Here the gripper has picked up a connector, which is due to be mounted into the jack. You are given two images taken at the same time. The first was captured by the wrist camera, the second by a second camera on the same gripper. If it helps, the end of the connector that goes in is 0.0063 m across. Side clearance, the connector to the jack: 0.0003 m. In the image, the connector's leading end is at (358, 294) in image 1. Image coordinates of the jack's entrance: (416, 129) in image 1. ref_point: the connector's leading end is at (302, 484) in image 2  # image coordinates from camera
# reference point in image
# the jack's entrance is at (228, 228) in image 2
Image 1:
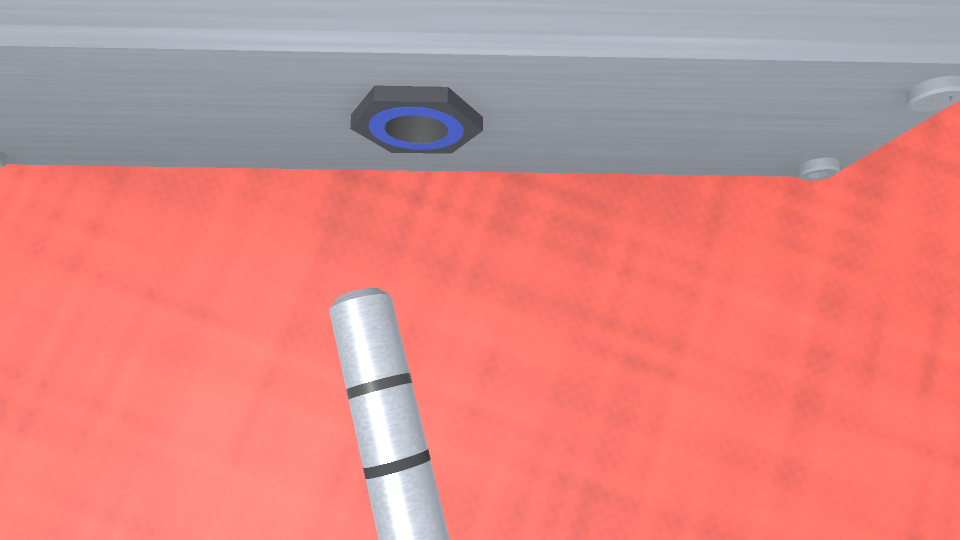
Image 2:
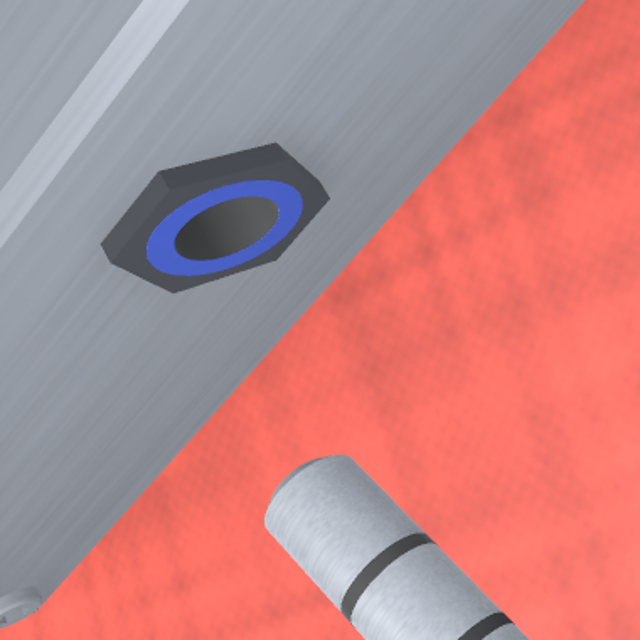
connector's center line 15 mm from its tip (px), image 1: (392, 442)
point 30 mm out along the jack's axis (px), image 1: (406, 414)
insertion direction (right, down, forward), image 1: [0.01, -0.98, 0.21]
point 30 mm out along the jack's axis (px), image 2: (438, 591)
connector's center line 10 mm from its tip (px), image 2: (397, 585)
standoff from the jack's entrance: 18 mm
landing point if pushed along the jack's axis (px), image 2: (187, 276)
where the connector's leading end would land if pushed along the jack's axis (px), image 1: (367, 129)
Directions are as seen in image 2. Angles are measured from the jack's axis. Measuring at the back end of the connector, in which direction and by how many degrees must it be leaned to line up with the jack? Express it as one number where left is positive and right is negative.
+11°
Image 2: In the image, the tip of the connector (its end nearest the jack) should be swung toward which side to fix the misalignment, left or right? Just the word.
right
